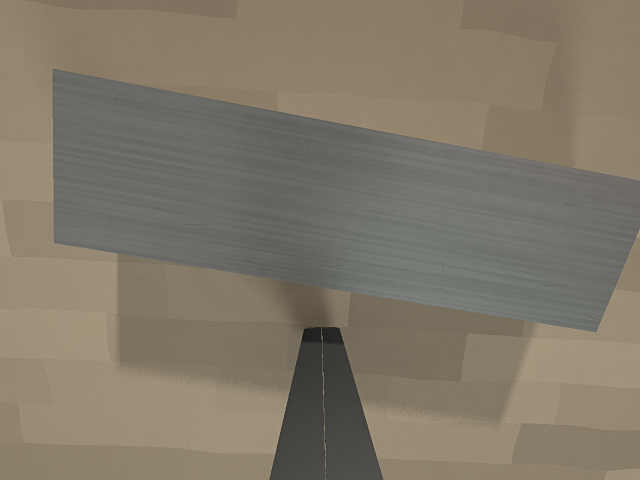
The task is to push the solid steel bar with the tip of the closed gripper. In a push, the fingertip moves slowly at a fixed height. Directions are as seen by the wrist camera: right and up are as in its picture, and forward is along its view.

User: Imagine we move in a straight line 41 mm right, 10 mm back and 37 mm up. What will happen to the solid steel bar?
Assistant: It slides, and turns counterclockwise by about 20° (seen from above).

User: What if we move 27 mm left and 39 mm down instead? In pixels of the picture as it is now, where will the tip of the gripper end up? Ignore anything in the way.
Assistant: (238, 461)

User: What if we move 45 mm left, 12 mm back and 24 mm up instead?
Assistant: (165, 268)
